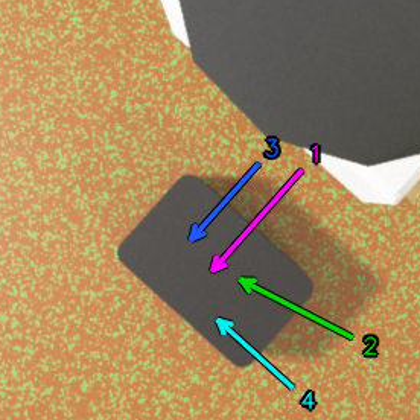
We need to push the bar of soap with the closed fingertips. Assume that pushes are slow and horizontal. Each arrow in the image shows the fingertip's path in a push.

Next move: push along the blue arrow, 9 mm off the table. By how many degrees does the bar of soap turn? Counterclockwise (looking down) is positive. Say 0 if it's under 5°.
24
